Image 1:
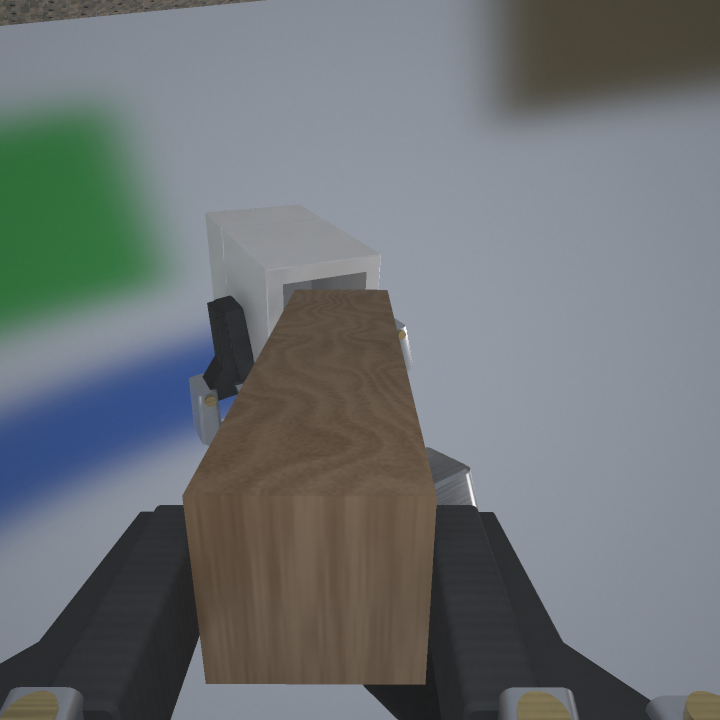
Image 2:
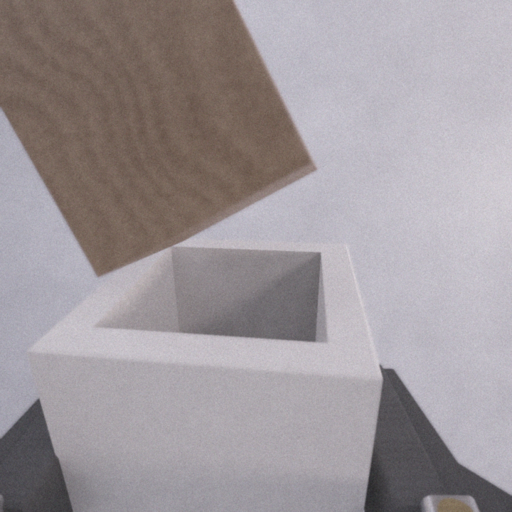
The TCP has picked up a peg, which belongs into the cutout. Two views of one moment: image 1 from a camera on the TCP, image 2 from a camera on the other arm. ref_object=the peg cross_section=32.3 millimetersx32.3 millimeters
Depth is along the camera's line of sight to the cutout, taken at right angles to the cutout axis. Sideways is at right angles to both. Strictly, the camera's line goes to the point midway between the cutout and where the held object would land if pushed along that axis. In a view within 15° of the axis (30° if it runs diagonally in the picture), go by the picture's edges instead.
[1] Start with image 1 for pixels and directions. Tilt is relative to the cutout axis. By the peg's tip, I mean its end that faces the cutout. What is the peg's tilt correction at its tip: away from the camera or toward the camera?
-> The tip needs 28° toward the camera.
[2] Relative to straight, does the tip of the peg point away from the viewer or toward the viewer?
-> away
